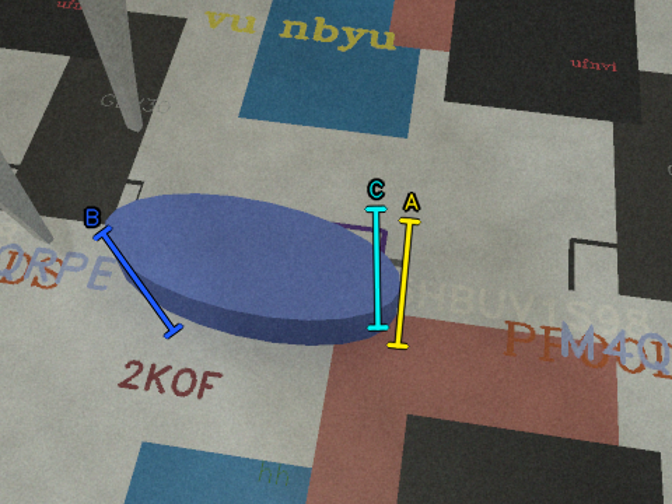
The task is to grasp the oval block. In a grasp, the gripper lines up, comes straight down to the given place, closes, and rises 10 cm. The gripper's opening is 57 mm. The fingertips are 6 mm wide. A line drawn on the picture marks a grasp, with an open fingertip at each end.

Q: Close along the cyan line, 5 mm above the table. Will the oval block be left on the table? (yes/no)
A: yes
